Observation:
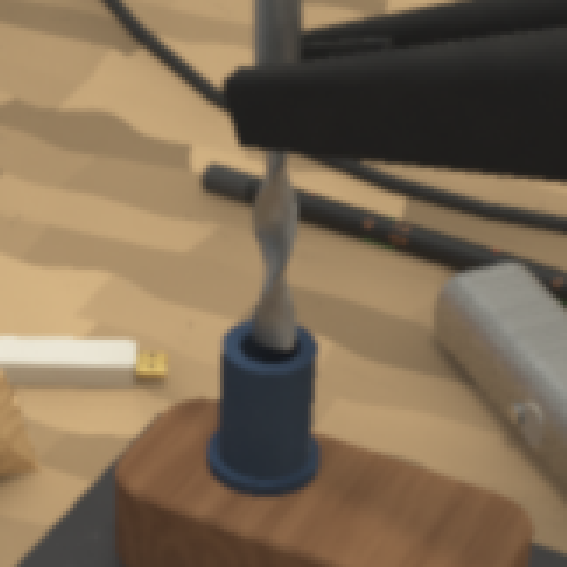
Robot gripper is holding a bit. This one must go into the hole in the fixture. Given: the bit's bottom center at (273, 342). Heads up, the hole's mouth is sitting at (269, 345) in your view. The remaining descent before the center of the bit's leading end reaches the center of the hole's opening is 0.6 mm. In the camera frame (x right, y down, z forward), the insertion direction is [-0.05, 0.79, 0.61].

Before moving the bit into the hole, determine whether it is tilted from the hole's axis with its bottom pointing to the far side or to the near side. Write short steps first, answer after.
If it were straight, the bit would be seen about 55° from end-on
It's seen about 64° from end-on
Its top leans 64 - 55 = 9° to the far side, so its bottom points to the near side
So: Near side

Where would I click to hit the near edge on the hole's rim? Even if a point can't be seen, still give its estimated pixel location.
(268, 362)

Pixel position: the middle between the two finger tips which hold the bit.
(259, 90)

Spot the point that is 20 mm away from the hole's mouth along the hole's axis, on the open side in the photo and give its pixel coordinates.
(274, 253)

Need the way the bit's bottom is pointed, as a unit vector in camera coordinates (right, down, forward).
[-0.01, 0.88, 0.48]

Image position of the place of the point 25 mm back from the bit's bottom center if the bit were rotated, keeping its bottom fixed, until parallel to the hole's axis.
(280, 227)

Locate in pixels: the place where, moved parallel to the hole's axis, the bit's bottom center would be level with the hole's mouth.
(273, 345)
